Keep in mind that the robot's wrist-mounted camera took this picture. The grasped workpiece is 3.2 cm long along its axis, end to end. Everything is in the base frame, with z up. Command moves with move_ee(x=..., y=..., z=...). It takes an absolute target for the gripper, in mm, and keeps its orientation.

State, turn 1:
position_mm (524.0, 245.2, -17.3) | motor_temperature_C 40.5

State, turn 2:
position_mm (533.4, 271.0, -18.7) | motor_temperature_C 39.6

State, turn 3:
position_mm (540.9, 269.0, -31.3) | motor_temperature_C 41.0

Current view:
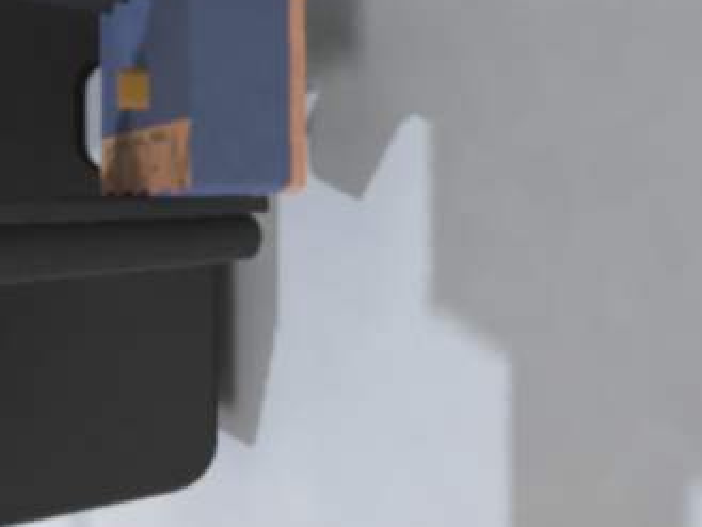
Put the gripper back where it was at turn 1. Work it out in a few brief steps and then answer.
Now at (540.9, 269.0, -31.3)
Move by (-16.9, -23.8, 14.0)
x: 540.9 - 16.9 = 524.0
y: 269.0 - 23.8 = 245.2
z: -31.3 + 14.0 = -17.3
Answer: move_ee(x=524.0, y=245.2, z=-17.3)
